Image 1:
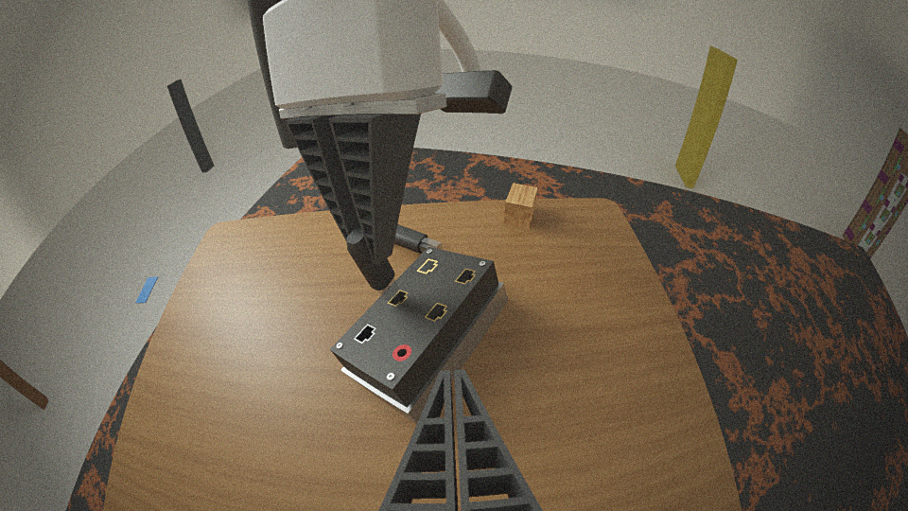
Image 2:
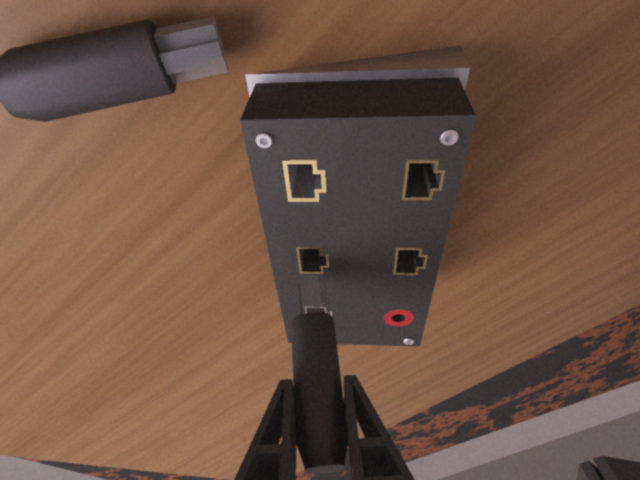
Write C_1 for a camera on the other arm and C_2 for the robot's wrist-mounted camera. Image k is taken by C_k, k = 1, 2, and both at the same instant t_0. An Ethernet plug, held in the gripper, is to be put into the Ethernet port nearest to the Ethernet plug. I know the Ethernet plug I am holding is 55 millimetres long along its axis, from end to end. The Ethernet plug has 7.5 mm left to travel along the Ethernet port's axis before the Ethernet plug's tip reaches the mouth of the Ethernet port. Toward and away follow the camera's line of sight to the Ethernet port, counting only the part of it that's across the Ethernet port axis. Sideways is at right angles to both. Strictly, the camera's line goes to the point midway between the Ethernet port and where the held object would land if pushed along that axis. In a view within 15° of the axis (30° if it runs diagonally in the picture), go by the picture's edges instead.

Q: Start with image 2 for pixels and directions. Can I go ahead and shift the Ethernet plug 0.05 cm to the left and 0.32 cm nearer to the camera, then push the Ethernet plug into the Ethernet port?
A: Not yet. Swing the Ethernet plug's rear end 9.3° to the left and 6.4° nearer to the camera, pivoting on its tip. Then make that move, and guide it straight in.
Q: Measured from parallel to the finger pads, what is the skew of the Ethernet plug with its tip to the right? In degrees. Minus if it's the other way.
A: -2.1
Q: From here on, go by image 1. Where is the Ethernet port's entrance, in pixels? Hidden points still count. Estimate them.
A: (397, 297)
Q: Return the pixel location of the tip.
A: (390, 293)
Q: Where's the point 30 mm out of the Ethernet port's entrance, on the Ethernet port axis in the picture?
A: (381, 264)
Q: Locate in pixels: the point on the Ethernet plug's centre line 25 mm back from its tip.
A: (376, 269)
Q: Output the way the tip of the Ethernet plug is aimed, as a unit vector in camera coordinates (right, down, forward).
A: [0.20, 0.65, 0.74]
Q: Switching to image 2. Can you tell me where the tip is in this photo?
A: (309, 283)
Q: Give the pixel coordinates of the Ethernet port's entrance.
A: (310, 260)
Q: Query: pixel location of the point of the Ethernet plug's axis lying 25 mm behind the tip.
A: (315, 354)
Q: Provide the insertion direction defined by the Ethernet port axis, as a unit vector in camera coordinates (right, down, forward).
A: [0.06, -0.71, 0.71]
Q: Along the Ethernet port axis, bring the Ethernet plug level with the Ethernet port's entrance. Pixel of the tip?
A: (311, 266)
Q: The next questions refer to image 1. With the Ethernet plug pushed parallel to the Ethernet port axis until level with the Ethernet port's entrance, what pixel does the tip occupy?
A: (394, 301)
